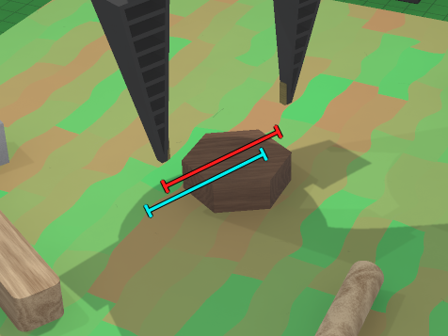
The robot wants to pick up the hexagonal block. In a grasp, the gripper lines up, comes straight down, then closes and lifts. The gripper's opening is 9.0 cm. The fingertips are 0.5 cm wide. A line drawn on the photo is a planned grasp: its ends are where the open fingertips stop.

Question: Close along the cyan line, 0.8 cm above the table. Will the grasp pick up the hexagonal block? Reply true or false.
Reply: false
